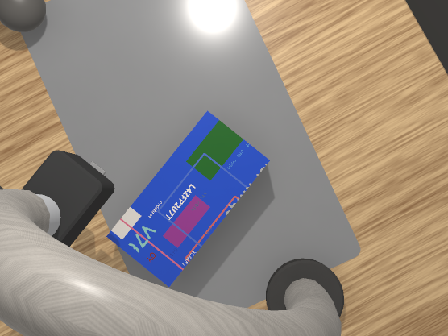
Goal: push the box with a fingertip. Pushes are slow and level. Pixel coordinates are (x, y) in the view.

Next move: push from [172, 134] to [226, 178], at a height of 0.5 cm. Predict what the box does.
It slides, and turns clockwise by about 35° (seen from above).
